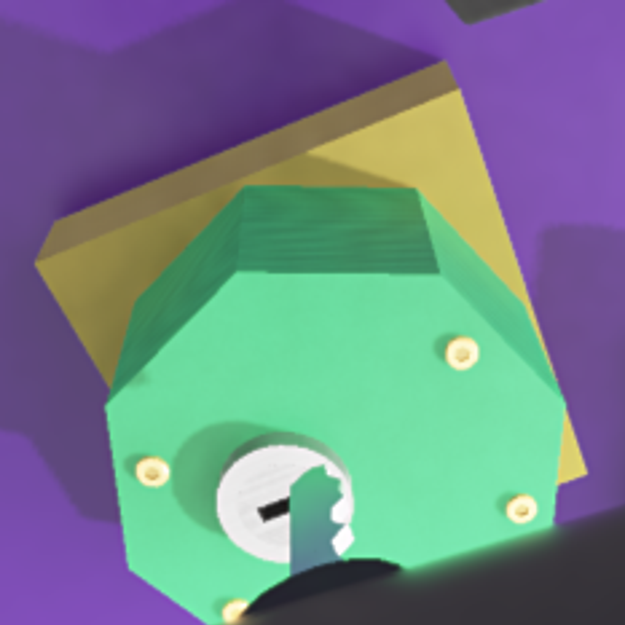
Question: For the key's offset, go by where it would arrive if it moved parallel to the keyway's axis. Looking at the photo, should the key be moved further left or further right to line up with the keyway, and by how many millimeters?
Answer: Further left, 4.7 mm

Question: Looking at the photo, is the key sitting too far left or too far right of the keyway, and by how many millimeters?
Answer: Too far right, 4.7 mm

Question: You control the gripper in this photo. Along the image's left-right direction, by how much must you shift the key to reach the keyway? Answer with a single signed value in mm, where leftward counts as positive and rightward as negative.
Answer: +4.7 mm

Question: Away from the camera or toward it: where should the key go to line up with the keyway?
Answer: Away from it

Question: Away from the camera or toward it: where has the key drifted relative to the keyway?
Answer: Toward it

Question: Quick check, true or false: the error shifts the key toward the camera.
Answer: True
